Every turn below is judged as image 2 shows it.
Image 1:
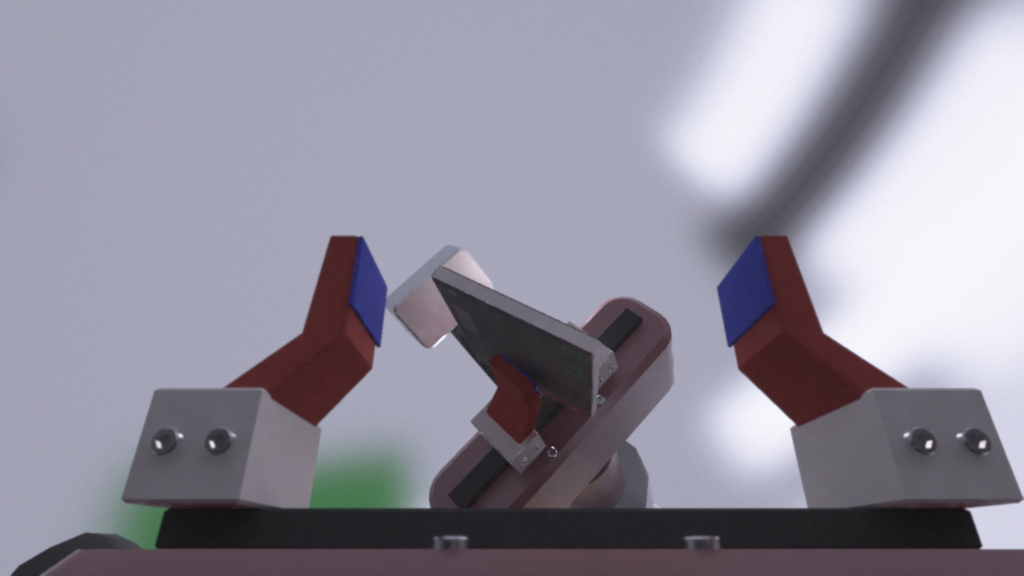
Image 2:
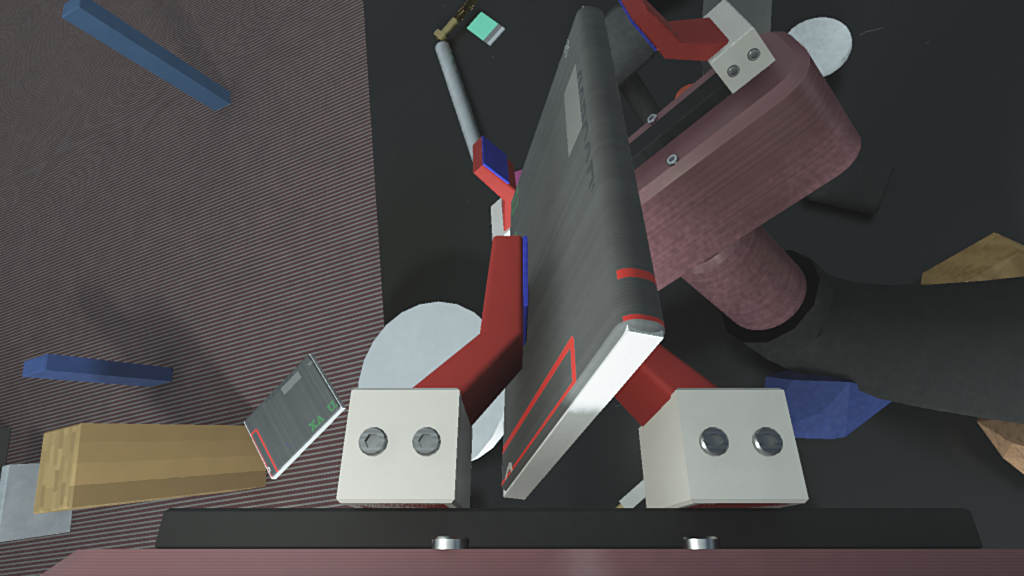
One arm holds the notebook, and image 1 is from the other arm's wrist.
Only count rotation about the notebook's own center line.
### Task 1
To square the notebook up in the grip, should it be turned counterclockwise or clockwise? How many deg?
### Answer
Counterclockwise, 15°
